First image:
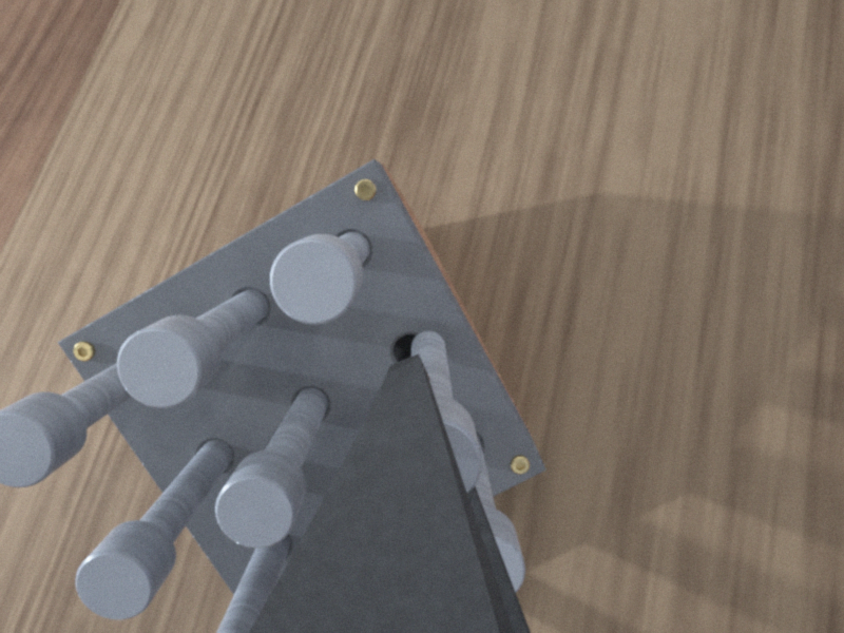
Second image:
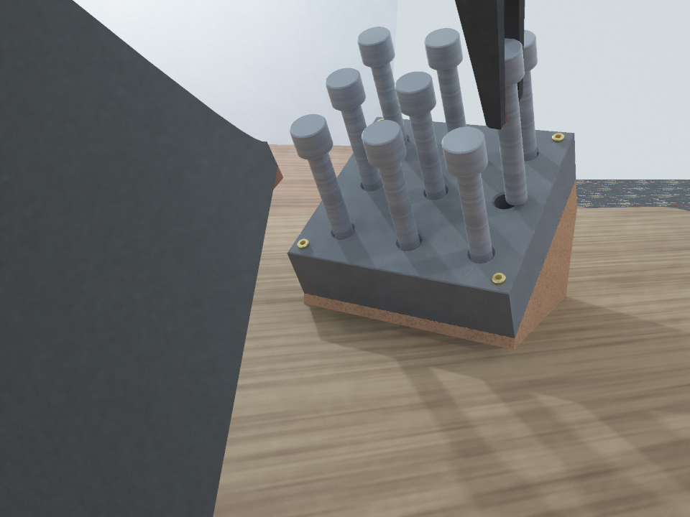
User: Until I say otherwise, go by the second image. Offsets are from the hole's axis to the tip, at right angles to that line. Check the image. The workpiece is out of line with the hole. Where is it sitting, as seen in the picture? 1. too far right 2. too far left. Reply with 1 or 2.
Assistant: 1

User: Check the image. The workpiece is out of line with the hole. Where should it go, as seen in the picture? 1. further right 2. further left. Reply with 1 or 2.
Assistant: 2

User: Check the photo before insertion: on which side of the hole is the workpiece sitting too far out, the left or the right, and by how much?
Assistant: The right, 4.5 mm

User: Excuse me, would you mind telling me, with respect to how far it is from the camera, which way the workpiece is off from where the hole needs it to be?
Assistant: Too near the camera

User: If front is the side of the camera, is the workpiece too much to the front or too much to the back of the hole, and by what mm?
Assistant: Too much to the front, 2.4 mm.

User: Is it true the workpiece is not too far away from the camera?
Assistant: Yes
